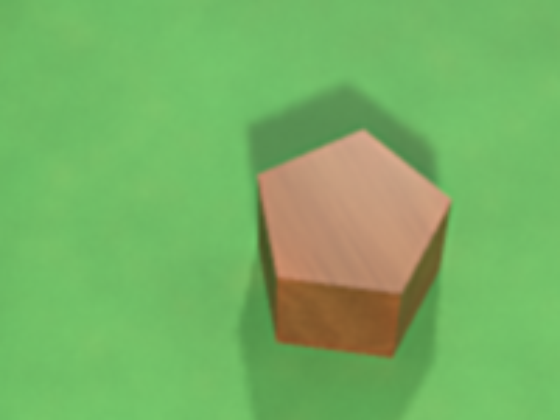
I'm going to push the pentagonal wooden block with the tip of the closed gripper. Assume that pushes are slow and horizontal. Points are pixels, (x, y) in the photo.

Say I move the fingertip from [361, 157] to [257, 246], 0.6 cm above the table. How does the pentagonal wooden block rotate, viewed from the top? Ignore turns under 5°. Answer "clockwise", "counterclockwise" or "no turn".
counterclockwise
